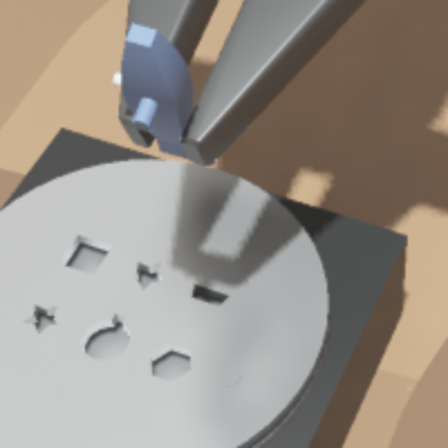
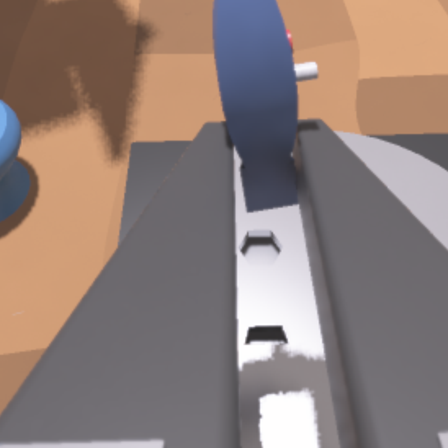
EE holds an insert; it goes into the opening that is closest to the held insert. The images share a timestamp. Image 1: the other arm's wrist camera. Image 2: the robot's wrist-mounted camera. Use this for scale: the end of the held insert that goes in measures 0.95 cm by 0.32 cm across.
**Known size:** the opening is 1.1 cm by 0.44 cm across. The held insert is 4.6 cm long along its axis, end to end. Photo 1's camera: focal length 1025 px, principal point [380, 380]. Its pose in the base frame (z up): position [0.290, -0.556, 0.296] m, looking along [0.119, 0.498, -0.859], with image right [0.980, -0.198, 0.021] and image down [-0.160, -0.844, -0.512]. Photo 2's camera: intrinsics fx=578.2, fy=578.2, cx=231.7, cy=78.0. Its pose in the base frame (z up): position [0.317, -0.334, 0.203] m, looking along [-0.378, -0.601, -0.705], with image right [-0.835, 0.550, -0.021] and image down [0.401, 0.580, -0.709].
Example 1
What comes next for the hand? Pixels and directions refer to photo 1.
Tilt the insert's rear end 2.8 degrees to the right and 14.8 degrees further from the camera, pivoting on its tip. Turn it 5.5 degrees clockwise, as seen from its rear end. Then guide it straight in.
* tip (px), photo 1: [177, 150]
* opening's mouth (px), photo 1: [208, 295]
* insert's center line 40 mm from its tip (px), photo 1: [146, 53]
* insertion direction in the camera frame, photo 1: [-0.02, 0.51, 0.86]
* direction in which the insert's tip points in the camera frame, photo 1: [-0.04, 0.27, 0.96]
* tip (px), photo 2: [271, 202]
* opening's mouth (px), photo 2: [265, 334]
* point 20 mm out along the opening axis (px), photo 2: [267, 300]
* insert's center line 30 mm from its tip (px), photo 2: [252, 58]
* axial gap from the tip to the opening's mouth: 59.3 mm
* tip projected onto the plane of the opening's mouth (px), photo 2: [265, 334]
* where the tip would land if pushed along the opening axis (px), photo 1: [208, 296]
